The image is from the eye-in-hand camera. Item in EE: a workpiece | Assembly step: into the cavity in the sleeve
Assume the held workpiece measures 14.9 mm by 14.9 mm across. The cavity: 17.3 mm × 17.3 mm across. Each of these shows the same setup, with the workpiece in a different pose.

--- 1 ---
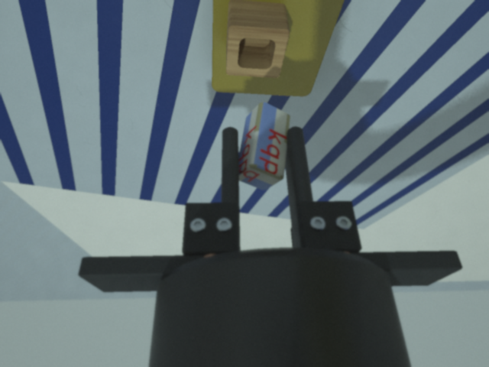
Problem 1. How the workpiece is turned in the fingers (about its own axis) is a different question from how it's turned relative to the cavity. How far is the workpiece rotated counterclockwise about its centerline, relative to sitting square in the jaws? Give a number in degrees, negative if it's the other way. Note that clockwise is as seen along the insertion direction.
-28.1
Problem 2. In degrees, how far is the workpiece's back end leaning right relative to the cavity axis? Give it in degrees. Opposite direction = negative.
-10.1
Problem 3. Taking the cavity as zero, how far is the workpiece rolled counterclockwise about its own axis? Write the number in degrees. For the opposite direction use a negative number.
-24.0
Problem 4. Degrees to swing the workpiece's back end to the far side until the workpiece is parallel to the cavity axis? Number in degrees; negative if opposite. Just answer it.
-1.6
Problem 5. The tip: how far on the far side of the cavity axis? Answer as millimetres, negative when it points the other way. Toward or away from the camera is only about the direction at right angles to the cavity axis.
-0.1
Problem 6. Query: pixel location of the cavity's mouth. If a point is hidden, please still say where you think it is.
(256,54)
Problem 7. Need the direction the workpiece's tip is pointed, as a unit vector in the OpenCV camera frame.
[0.15, -0.87, 0.47]

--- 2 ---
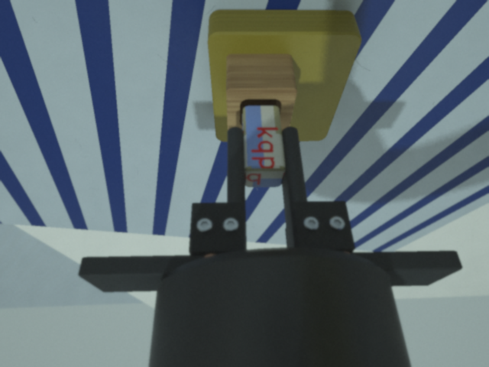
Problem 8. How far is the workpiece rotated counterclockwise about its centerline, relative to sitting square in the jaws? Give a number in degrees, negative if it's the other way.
0.0
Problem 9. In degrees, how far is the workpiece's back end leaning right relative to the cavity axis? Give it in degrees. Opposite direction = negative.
0.0
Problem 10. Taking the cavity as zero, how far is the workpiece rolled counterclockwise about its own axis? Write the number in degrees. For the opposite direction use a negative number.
0.0
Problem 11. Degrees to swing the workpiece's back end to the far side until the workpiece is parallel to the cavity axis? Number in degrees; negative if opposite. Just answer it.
0.0
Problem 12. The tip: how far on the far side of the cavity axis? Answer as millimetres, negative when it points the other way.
0.0
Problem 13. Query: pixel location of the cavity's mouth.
(260,113)
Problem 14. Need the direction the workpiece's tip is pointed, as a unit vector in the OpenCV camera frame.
[-0.02, -0.86, 0.51]

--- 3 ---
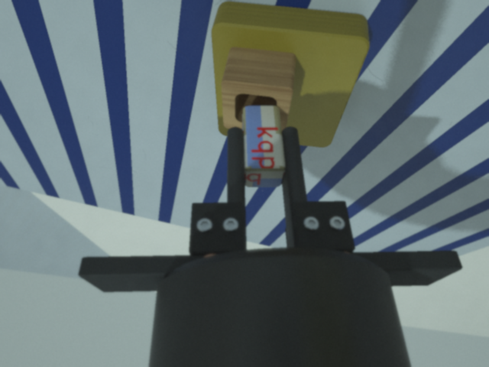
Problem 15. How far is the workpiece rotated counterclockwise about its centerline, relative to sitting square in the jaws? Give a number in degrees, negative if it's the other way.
0.0
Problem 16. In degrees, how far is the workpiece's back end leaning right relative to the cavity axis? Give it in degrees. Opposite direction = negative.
9.1
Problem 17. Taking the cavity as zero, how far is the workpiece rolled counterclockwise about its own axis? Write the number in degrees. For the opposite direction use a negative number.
0.0
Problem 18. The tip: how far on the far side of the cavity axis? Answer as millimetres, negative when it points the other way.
2.4
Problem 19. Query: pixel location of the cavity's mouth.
(255,110)
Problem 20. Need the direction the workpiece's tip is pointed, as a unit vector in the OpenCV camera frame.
[-0.02, -0.86, 0.51]

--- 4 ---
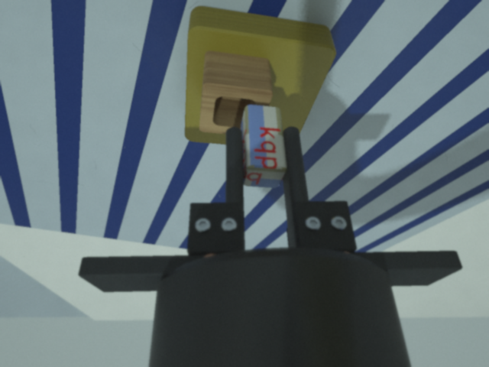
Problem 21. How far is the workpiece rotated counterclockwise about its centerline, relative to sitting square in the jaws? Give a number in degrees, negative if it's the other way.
-8.1
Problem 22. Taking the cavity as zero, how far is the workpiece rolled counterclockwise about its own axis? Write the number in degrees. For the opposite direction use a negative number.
0.6
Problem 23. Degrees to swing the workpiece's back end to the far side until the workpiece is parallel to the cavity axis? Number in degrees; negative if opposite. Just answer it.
-2.6
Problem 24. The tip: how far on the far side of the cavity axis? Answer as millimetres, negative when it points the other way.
0.8
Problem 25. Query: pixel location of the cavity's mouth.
(234,113)
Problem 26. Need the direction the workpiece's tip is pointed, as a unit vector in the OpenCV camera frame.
[-0.02, -0.86, 0.51]

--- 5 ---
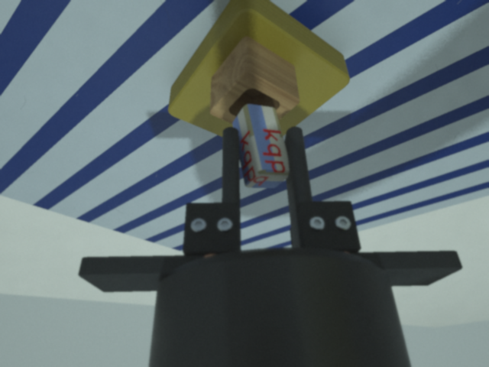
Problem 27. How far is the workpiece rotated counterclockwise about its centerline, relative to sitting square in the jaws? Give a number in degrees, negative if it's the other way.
-24.2
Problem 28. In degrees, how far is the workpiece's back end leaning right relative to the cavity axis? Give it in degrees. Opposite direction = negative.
8.4
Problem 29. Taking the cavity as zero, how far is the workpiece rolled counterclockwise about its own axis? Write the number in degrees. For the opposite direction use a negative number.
11.1
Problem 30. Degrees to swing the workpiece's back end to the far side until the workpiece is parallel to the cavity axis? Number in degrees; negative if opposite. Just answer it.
-7.7
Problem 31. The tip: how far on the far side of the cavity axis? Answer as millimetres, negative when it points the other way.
2.0
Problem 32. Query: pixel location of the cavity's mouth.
(254,107)
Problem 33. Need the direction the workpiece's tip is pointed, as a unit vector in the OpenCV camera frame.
[-0.18, -0.90, 0.39]

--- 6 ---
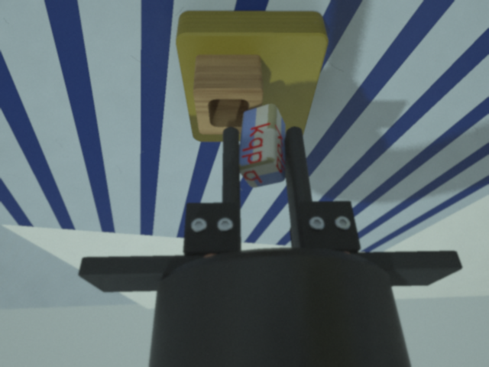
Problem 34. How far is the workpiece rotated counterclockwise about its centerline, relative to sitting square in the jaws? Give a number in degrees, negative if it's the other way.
25.9
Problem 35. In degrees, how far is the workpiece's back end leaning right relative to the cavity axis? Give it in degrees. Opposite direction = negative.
-5.7
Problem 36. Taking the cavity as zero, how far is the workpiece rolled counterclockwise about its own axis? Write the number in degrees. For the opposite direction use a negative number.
26.3
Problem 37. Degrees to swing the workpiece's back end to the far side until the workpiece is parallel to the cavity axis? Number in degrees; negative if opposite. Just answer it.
6.8
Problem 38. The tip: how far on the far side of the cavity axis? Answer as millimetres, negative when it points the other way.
0.8
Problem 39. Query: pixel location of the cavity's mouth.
(228,113)
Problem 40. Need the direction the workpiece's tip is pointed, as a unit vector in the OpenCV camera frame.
[0.08, -0.79, 0.61]

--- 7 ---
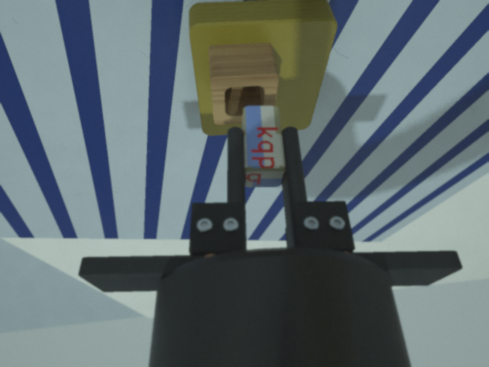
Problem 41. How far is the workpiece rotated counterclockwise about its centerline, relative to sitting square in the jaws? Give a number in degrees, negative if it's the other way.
0.0
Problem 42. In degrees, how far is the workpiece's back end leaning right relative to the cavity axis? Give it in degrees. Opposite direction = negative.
-4.3
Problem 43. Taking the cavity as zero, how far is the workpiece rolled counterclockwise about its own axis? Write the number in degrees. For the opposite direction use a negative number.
0.0
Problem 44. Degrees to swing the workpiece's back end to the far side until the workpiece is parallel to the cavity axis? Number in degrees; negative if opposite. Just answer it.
-0.5
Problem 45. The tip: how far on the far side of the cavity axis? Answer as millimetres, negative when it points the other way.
0.9
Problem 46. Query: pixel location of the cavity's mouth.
(244,101)
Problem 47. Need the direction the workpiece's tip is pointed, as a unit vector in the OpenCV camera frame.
[-0.02, -0.86, 0.51]

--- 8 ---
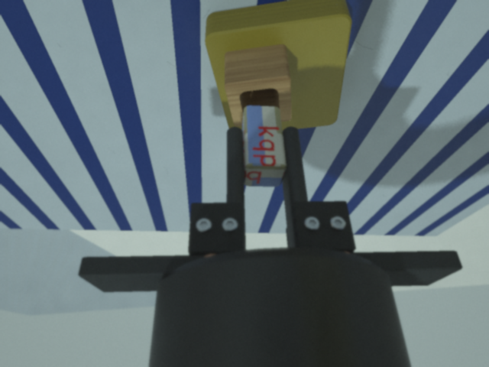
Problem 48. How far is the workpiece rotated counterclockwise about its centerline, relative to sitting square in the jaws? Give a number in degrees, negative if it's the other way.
-3.5
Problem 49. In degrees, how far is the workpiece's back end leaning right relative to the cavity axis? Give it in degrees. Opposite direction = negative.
0.0
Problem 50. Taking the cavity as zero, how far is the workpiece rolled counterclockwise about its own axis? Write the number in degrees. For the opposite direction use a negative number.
-12.7
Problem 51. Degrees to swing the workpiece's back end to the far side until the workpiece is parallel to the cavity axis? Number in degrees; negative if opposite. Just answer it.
2.8
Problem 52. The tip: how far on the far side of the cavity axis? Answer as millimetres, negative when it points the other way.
-3.6
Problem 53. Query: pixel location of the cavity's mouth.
(260,104)
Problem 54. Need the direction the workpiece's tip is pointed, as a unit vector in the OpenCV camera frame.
[-0.02, -0.83, 0.55]
